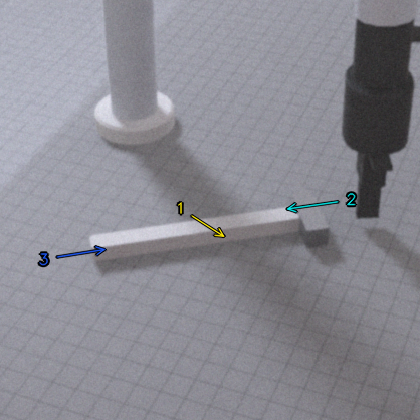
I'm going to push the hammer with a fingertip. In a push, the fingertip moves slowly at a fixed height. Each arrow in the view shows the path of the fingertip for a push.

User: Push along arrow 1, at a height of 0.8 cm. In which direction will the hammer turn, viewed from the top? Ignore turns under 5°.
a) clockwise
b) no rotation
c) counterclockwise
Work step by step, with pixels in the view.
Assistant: The push goes from (191, 215) to (223, 236).
In the view, it goes mostly right.
The center of mass is at (293, 218).
The push's line passes below the center of mass.
Pushing right, below the center of mass, turns it counterclockwise.
Answer: c
